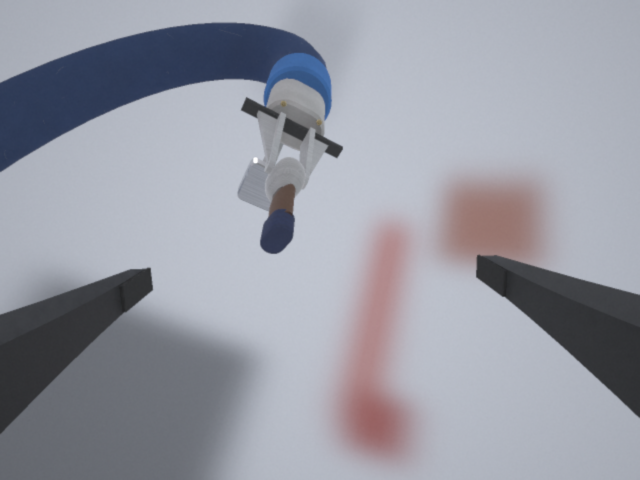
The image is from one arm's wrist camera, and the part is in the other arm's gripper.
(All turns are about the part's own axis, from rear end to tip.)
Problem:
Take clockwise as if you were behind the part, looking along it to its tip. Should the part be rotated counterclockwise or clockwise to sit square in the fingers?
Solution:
Clockwise
